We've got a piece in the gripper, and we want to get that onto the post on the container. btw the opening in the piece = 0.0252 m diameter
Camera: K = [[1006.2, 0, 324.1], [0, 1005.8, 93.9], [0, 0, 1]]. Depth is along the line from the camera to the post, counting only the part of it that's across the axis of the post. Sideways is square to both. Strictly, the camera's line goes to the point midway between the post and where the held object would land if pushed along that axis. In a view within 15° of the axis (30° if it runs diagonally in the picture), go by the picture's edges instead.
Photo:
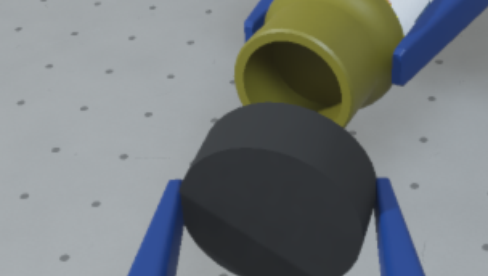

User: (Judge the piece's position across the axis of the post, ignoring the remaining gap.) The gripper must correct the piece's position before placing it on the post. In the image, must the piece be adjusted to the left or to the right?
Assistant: To the left

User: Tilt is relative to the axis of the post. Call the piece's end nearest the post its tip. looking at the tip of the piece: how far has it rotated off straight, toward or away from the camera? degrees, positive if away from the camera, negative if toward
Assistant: -1.9°

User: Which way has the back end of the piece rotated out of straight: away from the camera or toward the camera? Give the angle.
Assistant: Away from the camera, 1.9°

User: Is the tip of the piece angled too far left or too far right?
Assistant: Too far left

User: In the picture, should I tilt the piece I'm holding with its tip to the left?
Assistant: No
